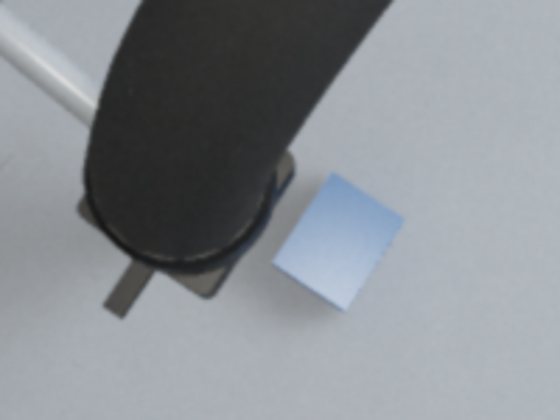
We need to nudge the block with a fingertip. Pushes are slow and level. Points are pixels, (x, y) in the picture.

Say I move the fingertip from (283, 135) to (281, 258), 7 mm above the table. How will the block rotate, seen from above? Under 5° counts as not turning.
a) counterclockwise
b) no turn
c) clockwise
a
